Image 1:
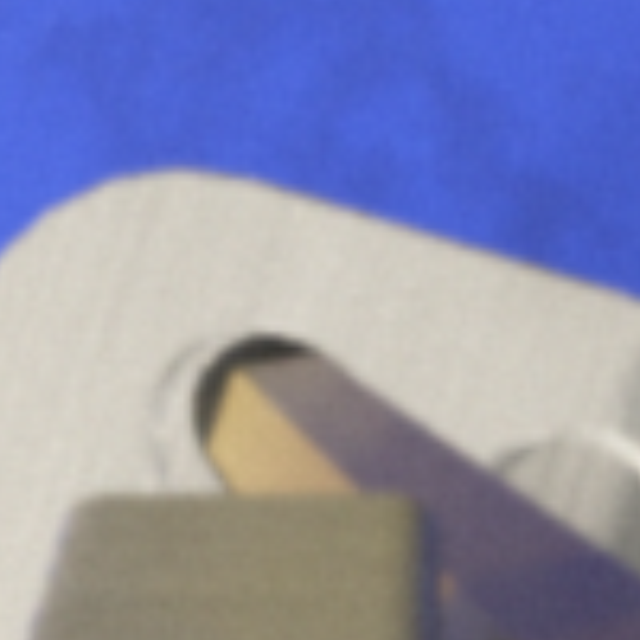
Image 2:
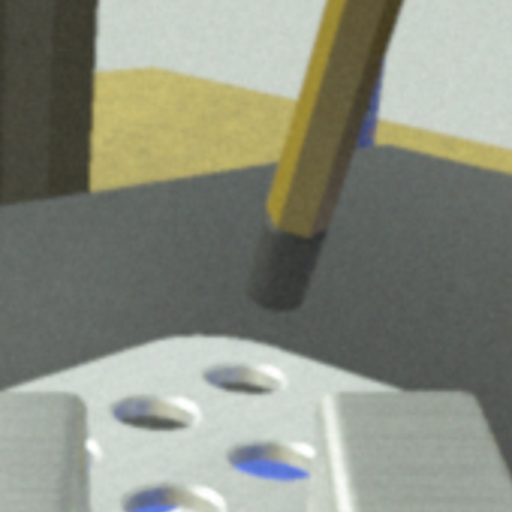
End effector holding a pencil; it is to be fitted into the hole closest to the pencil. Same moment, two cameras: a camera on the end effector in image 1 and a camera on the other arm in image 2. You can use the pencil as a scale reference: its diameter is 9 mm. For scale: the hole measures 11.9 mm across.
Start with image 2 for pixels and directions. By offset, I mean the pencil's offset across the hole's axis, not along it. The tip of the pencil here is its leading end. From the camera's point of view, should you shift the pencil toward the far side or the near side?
The far side
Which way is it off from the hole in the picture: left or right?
Right
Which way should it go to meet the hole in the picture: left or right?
Left
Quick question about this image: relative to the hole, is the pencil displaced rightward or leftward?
It's displaced rightward.
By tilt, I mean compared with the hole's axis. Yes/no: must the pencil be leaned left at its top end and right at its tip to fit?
yes
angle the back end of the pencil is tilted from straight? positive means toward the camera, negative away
+22°
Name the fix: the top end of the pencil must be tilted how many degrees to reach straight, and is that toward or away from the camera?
22 degrees away from the camera
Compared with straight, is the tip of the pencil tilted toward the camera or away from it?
The tip is tilted 22° away from the camera.
